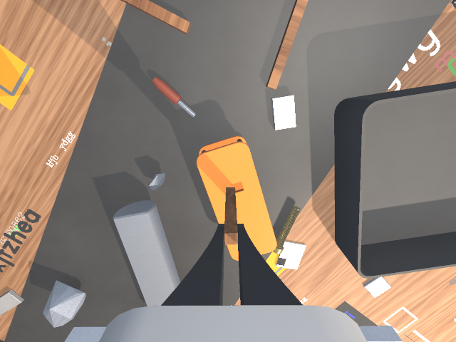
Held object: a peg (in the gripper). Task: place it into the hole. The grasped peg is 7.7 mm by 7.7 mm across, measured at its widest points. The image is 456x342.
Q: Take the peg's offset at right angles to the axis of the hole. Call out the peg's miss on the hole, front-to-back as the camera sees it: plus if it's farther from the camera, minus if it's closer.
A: +2 mm

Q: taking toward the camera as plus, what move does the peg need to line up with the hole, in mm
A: +2 mm

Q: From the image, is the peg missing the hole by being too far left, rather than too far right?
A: Yes

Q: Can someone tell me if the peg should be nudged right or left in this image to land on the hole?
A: It should be nudged right.

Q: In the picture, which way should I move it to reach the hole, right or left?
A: right

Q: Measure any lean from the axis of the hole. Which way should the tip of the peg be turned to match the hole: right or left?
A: Left

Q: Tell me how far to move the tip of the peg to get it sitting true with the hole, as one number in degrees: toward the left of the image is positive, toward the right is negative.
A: 2°
